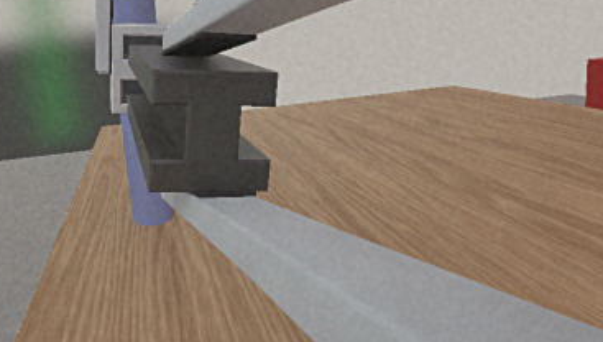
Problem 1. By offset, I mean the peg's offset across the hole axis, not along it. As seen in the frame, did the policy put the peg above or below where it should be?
Below

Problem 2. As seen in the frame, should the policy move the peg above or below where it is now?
Above

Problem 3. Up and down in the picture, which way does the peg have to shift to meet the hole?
Up
